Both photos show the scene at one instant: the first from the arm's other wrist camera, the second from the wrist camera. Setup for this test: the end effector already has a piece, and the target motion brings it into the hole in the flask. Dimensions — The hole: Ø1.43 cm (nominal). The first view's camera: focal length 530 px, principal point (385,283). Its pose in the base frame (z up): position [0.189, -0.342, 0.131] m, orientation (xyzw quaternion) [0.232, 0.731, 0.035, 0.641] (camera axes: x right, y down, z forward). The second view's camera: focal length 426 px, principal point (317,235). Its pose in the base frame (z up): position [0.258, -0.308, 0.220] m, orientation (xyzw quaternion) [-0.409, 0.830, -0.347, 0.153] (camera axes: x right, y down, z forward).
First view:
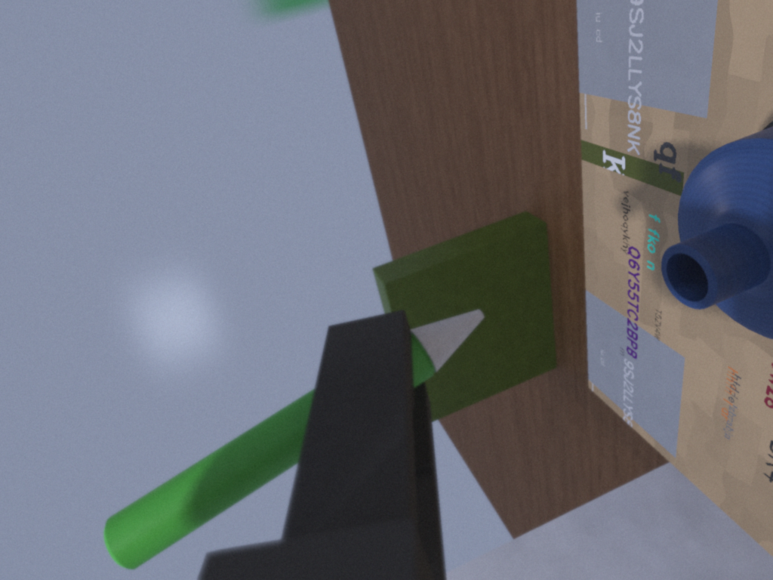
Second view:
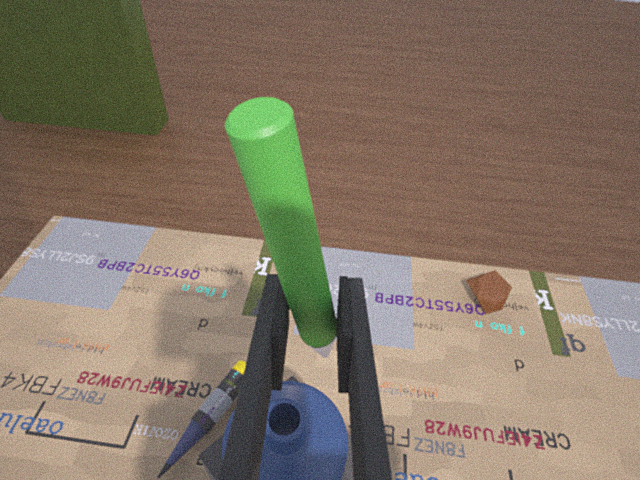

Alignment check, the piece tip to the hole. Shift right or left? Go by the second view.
Left
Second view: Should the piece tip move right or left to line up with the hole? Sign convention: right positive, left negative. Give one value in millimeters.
-15.6
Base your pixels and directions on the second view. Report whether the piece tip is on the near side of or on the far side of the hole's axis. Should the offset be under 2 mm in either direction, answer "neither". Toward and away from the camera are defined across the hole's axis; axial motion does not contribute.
Near side
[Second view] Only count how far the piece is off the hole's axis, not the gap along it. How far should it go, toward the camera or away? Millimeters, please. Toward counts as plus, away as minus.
-2.9 mm
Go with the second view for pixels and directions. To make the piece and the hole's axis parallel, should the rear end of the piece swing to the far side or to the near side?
Far side
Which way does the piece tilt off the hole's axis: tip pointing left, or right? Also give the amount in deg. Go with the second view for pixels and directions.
Right, 9.9 degrees
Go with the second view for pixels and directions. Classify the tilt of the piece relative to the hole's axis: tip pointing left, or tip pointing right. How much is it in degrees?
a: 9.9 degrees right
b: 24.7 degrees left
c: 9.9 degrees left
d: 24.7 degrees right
a
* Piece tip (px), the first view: (481,313)
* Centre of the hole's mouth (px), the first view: (686,277)
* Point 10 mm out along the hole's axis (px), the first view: (656,290)
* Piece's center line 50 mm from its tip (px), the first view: (300,429)
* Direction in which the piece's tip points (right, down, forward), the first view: [0.84, -0.51, 0.16]
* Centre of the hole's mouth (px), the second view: (284,418)
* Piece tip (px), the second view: (325,354)
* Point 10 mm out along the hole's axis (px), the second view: (283,409)
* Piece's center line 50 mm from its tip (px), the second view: (300,266)
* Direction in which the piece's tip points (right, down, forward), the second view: [0.14, 0.65, 0.74]
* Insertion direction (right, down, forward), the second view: [-0.03, 0.70, 0.71]
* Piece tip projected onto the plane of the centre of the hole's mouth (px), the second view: (319,425)
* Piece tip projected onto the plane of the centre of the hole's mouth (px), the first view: (692,227)
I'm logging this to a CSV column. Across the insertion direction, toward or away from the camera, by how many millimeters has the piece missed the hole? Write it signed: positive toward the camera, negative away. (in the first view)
10.9
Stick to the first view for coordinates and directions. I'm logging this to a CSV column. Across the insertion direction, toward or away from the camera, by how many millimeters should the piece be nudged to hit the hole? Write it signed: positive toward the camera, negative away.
-10.9
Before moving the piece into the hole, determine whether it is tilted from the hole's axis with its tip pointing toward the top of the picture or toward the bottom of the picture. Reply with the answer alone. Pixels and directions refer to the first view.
Up
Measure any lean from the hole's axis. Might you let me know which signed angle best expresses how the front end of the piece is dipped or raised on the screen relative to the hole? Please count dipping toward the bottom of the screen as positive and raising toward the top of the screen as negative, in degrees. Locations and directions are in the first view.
-10.0°
